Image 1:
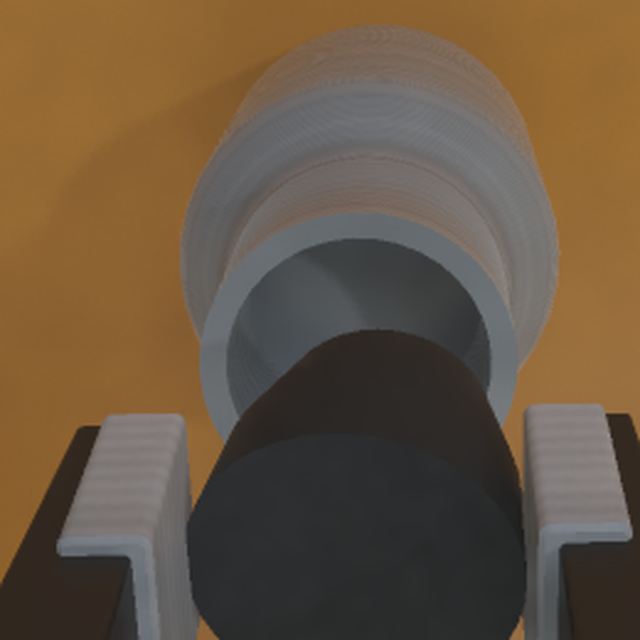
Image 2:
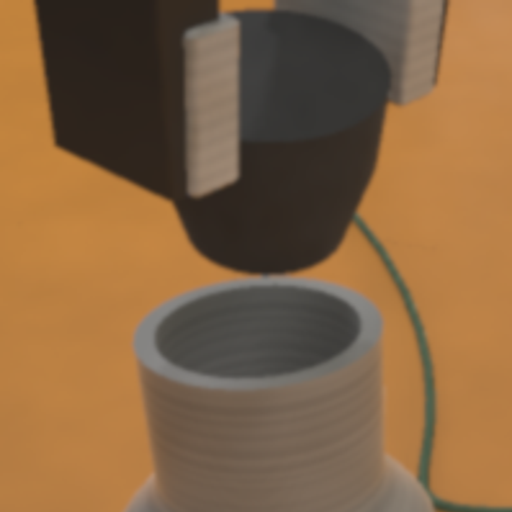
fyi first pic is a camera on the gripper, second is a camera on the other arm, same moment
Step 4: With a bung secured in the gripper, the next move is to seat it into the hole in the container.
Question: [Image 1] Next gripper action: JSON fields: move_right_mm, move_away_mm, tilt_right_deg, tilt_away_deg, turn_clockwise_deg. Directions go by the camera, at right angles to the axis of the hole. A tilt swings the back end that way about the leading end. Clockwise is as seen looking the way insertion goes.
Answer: {"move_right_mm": -3.4, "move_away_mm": 0.3, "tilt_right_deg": 5, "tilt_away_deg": -13, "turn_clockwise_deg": 0}
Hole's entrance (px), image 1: (359, 365)
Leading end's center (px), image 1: (385, 419)
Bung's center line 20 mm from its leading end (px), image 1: (357, 554)
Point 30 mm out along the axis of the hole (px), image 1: (346, 490)
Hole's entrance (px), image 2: (257, 328)
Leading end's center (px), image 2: (265, 225)
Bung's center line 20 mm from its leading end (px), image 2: (266, 91)
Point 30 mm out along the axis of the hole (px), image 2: (238, 119)
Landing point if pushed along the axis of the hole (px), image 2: (273, 320)
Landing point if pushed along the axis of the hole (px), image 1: (388, 365)
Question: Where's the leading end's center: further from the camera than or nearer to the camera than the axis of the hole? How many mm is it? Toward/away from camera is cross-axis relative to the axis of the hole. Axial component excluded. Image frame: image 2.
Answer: Further, 2.4 mm
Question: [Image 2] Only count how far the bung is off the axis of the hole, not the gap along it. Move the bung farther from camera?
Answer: No
